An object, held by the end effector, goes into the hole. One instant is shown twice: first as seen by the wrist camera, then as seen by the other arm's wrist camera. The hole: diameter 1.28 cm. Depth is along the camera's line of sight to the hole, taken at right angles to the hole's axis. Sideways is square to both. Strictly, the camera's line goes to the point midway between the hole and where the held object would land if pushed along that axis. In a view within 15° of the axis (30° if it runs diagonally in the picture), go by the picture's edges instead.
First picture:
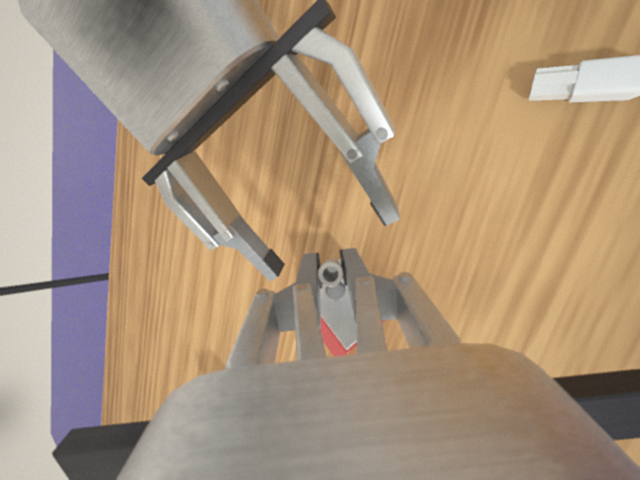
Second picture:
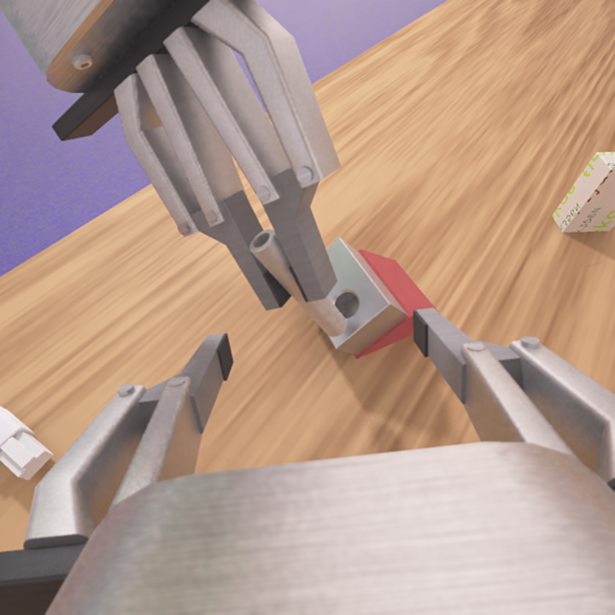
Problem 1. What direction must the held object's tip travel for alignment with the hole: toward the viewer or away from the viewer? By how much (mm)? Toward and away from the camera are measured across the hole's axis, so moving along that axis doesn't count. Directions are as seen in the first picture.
Toward, 12.1 mm

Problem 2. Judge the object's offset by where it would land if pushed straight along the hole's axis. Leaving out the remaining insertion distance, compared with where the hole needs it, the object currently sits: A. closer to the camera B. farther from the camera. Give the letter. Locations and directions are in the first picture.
B

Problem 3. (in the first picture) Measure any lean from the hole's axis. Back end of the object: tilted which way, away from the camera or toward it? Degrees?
Toward the camera, 21°
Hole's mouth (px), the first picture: [335, 289]
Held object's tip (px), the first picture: [332, 266]
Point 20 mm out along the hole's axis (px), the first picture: [334, 281]
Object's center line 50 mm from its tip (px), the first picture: [330, 273]
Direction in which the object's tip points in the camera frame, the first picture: [0.06, 0.04, 1.00]
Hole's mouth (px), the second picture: [345, 304]
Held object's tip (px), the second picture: [336, 326]
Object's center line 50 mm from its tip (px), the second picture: [269, 249]
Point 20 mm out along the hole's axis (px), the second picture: [322, 293]
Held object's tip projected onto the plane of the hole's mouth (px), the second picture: [345, 330]
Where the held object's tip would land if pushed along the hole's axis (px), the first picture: [333, 270]

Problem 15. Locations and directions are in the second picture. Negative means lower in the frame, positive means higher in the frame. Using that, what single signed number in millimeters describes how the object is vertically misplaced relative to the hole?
-10.6 mm

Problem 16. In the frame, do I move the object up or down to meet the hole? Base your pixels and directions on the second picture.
up

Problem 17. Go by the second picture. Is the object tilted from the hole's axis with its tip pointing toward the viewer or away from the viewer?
Toward

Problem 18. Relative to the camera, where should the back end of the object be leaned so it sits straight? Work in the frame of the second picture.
Toward the camera

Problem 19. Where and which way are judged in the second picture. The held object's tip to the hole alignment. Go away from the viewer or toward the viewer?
Away

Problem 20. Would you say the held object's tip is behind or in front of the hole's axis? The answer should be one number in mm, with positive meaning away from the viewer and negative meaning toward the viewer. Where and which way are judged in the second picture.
-5.9
